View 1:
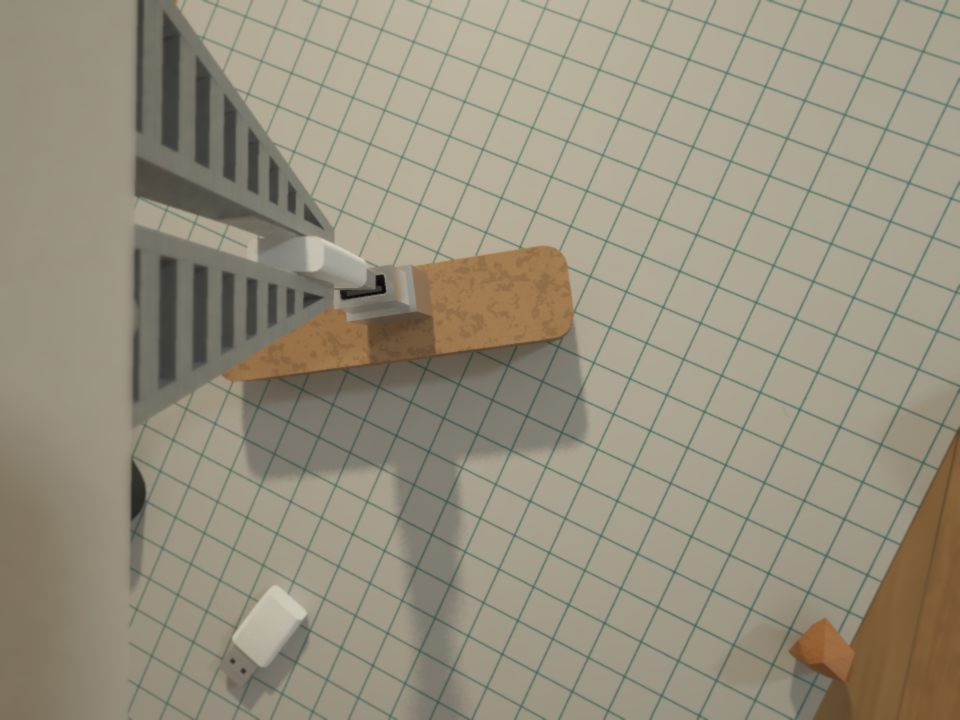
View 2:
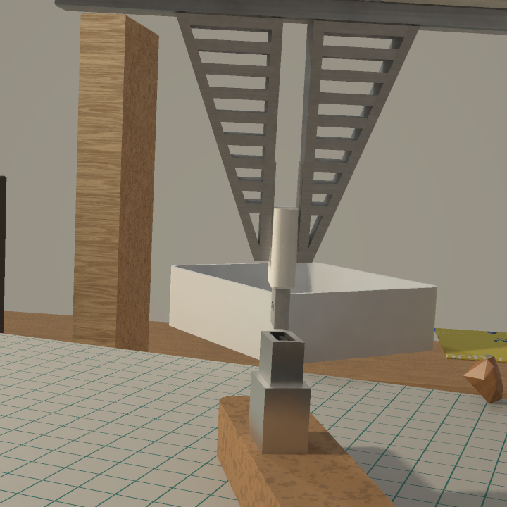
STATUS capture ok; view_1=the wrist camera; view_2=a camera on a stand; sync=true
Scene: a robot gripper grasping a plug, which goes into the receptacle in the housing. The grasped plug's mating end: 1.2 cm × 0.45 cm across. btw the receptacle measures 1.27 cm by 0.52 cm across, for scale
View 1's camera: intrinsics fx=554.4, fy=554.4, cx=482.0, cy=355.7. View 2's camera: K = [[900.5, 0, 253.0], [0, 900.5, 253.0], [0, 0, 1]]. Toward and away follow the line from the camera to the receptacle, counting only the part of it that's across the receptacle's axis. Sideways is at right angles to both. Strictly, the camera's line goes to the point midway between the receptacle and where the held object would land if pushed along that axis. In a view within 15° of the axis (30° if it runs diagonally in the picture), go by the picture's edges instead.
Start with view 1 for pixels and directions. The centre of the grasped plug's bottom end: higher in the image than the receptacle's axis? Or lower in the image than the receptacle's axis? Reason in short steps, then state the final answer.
Tip at (353, 281), receptacle at (362, 287)
Gap along the axis ≈ 3.5 mm
Pushed straight in, it lands at (358, 283)
Its miss has a component of 2.4 px up in the image
Scale that way ≈ 3.79 px/mm
Offset = 2.4 / 3.79 = 0.6 mm
Answer: Higher
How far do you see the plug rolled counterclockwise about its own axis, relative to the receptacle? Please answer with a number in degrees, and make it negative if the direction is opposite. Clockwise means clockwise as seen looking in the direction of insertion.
-8
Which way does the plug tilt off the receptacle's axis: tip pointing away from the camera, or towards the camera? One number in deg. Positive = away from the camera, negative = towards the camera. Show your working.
If it were straight, the plug would be seen about 23° from end-on
It's seen about 24° from end-on
Its tail end leans 24 - 23 = 1° away from the camera, so its tip points towards the camera
Answer: -1
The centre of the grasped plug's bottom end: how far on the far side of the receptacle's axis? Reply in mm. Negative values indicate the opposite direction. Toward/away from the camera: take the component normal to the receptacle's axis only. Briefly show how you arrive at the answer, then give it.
View 1: tip at (353, 281), receptacle at (362, 287)
View 2: tip at (279, 325), receptacle at (282, 336)
Let g be the gap along the axis, d the offset away from view 1's camera, and s the offset downward in view 1
s ≈ -0.6 mm
In view 1 it looks 2.6 mm out along the axis: 0.37 g + 0.93 d + 0.01 s = 2.6
In view 2 it looks 3.2 mm out along the axis: 0.98 g - 0.18 d - 0.05 s = 3.2
Solving: g = 3.5 mm, d = 1.4 mm
Answer: 1.4
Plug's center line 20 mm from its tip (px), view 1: (318, 267)
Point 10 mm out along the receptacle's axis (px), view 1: (347, 281)
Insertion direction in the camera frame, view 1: [0.15, 0.01, 0.99]
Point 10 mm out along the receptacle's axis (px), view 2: (283, 303)
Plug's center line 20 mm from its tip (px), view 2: (282, 258)
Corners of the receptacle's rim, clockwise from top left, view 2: (269, 332), (285, 332), (295, 340), (278, 340)
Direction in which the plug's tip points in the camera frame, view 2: [-0.04, 0.99, 0.11]
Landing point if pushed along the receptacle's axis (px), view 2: (278, 337)
